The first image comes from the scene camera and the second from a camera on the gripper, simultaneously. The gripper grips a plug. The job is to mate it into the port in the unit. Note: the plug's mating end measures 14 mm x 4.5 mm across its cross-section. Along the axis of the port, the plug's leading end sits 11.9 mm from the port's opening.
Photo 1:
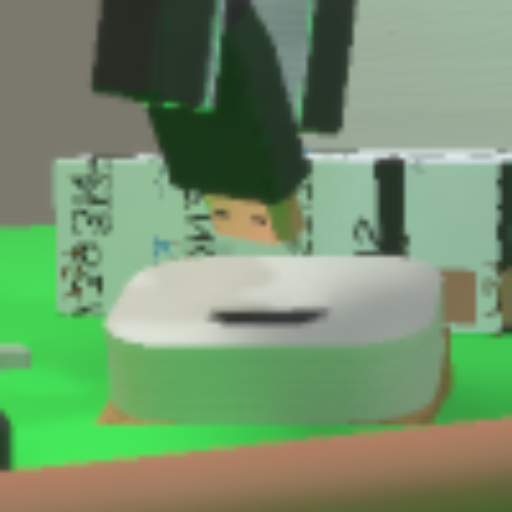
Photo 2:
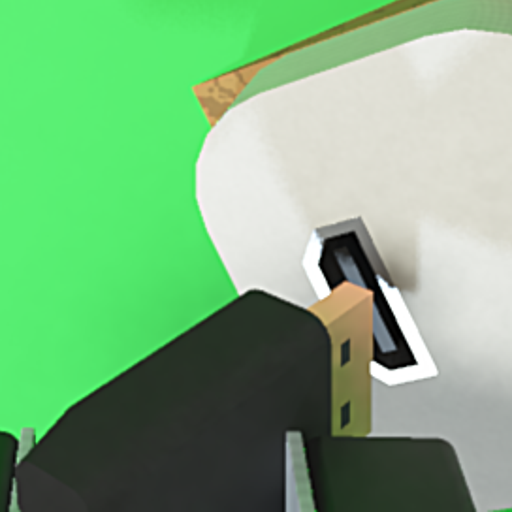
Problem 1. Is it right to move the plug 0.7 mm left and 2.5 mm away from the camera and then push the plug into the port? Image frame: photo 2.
No. Tilt the plug's tail end 20.1° right and 8.6° towards the camera, pivoting on its leading end. Turn it 26.1° counterclockwise, as seen from its tail end. Then make that move, and push it straight in.
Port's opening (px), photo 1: [267, 317]
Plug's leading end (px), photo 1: [256, 231]
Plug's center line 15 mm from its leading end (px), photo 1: [229, 144]
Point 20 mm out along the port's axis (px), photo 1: [259, 179]
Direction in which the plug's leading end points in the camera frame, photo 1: [0.20, 0.76, 0.61]
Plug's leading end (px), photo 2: [351, 352]
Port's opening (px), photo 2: [362, 303]
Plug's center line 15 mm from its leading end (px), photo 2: [245, 431]
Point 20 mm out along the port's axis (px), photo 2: [312, 420]
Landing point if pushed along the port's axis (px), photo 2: [378, 287]
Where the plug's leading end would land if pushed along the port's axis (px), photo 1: [260, 312]
